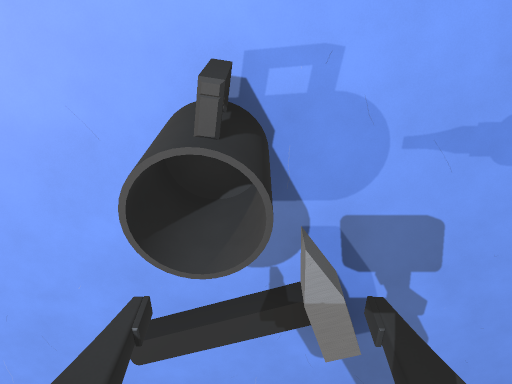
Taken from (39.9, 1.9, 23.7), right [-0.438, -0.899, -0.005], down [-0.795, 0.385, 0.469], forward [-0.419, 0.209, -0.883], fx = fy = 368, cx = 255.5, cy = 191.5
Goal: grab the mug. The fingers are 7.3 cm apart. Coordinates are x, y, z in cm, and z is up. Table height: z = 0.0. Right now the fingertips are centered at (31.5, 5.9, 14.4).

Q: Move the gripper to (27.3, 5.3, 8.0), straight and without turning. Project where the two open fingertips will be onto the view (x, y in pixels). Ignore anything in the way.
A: (235, 265) and (370, 265)

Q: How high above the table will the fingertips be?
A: 8.0 cm

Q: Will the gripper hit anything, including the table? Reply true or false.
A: true
